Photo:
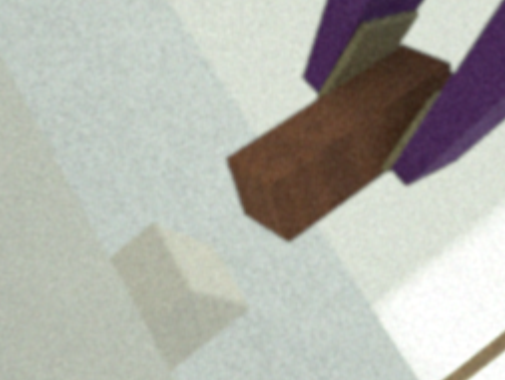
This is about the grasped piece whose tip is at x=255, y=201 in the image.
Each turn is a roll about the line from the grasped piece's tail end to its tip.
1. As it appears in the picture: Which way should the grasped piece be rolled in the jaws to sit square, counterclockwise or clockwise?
clockwise
